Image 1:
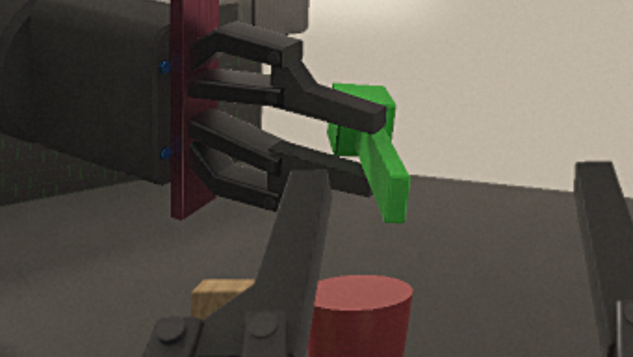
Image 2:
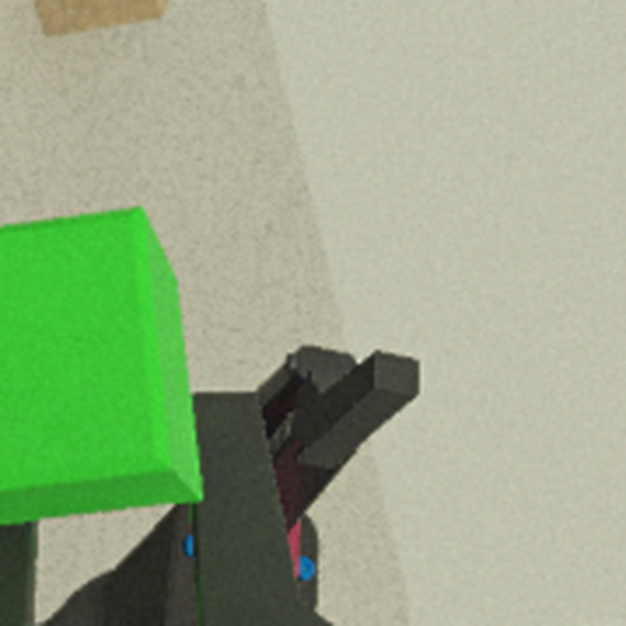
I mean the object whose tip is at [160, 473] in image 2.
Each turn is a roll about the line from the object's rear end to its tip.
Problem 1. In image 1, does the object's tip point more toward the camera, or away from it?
Toward
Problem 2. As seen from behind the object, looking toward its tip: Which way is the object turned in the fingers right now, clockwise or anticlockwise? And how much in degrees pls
4° anticlockwise
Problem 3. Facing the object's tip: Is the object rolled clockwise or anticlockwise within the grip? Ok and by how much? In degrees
4° clockwise
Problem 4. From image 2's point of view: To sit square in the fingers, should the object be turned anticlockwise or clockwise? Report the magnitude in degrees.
4° clockwise
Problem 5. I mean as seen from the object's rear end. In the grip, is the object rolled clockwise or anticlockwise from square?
Anticlockwise
